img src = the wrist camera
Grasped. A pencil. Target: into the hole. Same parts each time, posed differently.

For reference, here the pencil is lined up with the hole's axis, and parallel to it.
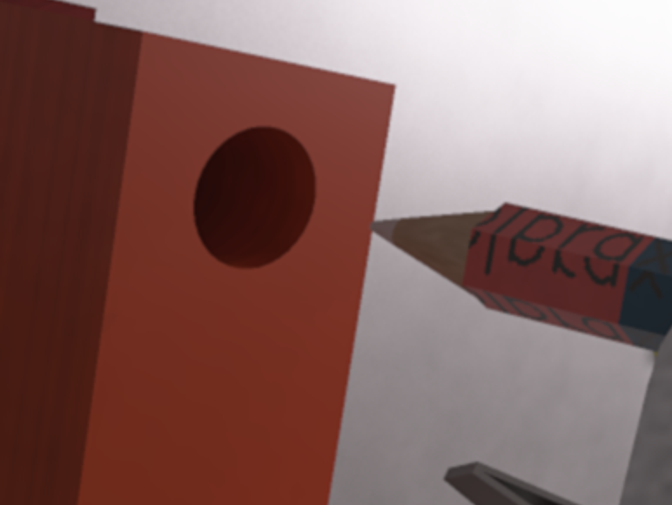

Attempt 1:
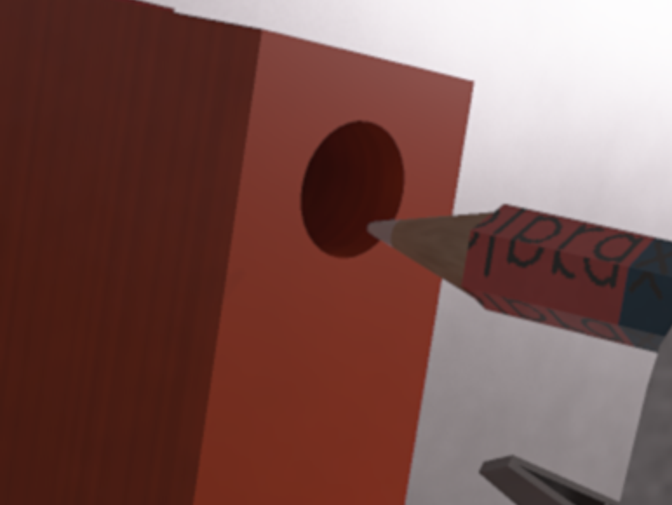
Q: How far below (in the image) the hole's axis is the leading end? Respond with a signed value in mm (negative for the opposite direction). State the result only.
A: 2.7
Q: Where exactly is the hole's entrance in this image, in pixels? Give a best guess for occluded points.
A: (356, 190)
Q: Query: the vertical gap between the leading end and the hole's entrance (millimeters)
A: 5.8 mm

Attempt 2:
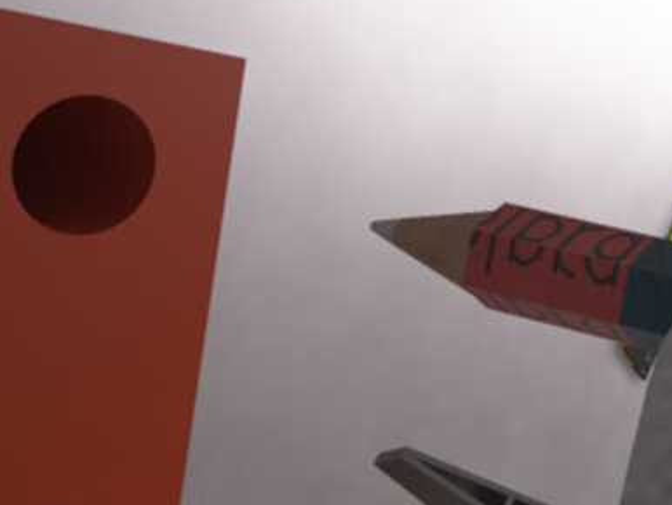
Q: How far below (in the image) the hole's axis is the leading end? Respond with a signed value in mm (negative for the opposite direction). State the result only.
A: -0.7
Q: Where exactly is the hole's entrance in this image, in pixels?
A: (88, 165)
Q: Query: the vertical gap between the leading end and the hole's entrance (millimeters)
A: 26.1 mm

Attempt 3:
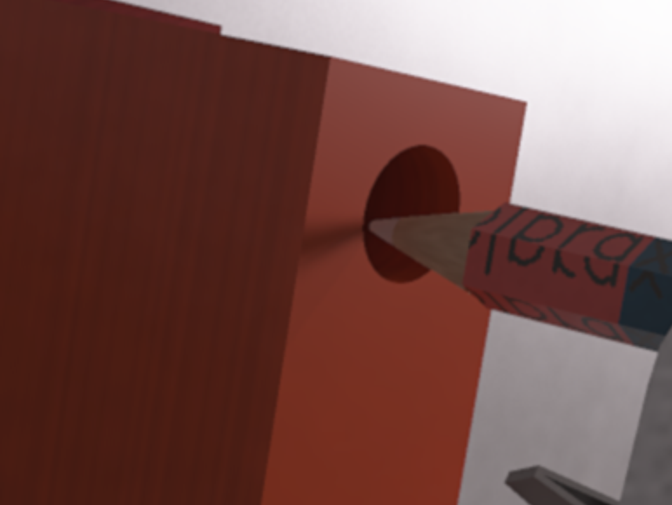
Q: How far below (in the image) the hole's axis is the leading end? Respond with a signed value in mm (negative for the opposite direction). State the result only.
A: 1.7
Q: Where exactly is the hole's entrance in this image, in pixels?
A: (414, 214)
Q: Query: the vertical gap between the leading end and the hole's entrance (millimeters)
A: 0.2 mm

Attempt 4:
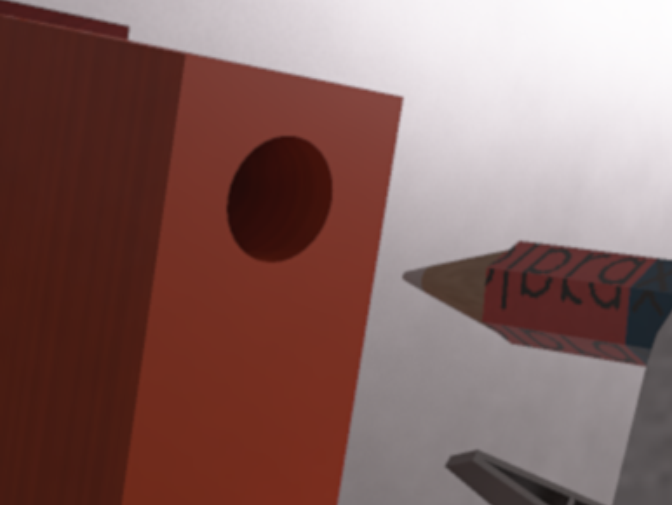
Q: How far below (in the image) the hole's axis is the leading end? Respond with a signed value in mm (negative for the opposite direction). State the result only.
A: 3.9
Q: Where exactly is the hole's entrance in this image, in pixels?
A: (283, 199)
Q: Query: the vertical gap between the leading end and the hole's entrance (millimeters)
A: 17.1 mm

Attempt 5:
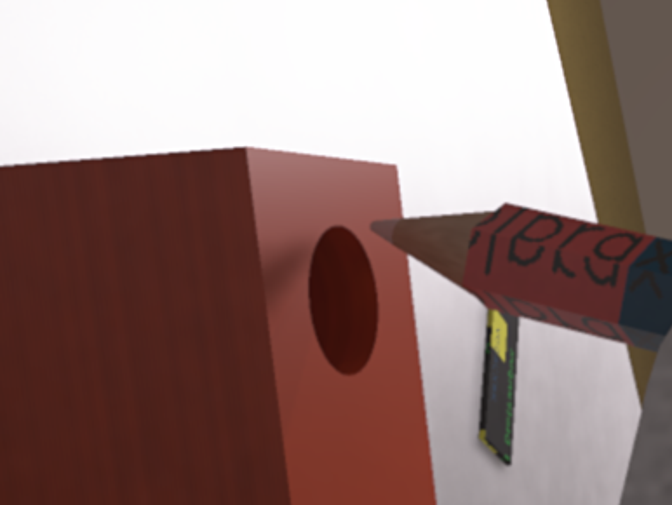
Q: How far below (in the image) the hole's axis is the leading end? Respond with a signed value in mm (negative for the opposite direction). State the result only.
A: -5.6
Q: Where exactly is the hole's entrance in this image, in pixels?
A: (346, 300)
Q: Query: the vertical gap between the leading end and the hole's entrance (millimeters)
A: 2.5 mm

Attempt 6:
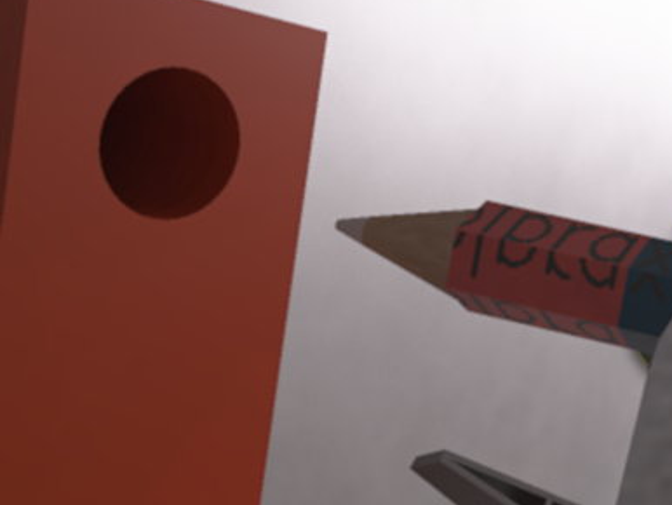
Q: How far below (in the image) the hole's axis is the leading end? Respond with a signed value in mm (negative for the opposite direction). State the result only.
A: 3.3
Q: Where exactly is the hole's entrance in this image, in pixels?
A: (174, 144)
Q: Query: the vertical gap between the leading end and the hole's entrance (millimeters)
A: 14.8 mm

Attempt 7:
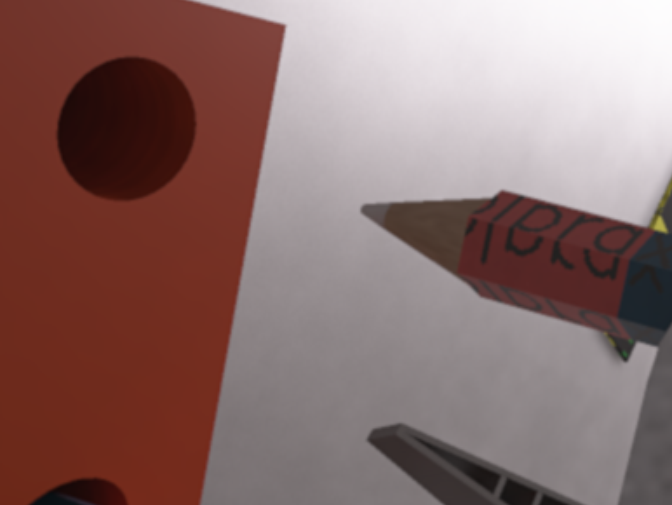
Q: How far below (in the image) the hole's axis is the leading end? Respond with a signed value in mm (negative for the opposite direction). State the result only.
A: 1.3
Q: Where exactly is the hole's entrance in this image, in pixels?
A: (131, 129)
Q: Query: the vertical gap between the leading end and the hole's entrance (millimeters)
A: 21.6 mm
